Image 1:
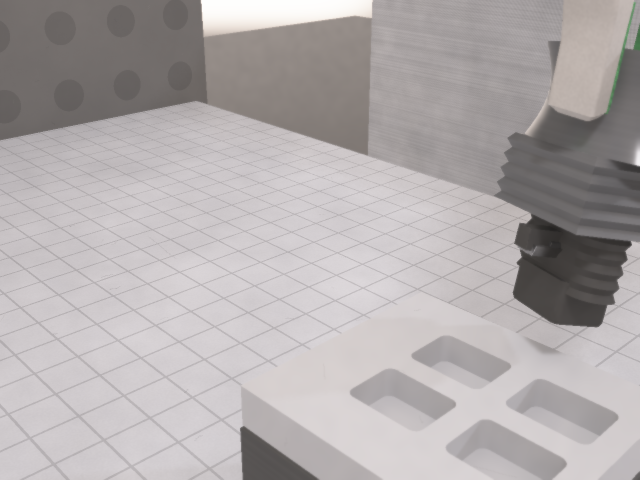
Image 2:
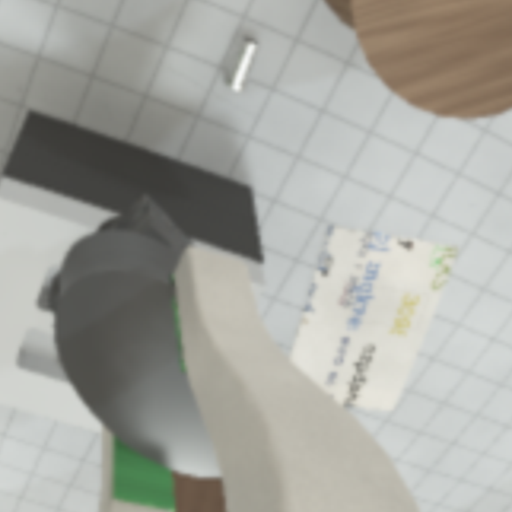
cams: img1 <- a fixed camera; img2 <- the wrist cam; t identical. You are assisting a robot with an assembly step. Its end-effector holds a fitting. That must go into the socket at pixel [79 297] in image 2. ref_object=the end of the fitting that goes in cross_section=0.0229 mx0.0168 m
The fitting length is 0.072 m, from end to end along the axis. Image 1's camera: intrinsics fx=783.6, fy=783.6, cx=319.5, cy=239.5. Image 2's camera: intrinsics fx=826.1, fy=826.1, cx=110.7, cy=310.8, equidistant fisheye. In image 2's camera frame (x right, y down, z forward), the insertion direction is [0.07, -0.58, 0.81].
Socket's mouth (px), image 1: (460, 360)
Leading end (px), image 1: (555, 311)
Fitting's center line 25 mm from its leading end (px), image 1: (577, 226)
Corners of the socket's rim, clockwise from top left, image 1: (407, 356), (445, 333), (515, 365), (477, 391)
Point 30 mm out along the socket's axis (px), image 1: (469, 263)
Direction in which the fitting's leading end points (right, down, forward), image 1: [-0.18, 0.95, 0.24]
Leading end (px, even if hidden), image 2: (148, 260)
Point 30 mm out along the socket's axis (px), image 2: (68, 360)
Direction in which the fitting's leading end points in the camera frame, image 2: [-0.01, -0.38, 0.93]
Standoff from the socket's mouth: 10.6 mm
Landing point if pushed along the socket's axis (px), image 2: (149, 241)
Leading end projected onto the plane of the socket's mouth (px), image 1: (550, 343)
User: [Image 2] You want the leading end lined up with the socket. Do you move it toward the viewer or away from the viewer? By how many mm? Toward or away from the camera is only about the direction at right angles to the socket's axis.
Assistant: 22.6 mm away
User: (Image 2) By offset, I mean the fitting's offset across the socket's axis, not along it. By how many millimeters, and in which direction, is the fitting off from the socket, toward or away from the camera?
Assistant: 22.6 mm toward the camera
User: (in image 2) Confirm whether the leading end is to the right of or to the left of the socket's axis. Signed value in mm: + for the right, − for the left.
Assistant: 18.1
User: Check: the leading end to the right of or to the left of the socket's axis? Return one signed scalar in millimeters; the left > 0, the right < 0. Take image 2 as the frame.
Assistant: -18.1
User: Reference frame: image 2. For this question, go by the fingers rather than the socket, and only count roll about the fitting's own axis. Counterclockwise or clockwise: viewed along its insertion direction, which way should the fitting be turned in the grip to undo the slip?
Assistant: It should be turned counterclockwise in the grip.
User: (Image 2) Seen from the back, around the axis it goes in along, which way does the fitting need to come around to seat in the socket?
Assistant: Counterclockwise
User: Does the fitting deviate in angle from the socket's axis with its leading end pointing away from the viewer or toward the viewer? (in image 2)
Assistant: Away
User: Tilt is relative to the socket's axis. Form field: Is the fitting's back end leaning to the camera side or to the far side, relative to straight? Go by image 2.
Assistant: The back end leans 14° to the camera side.
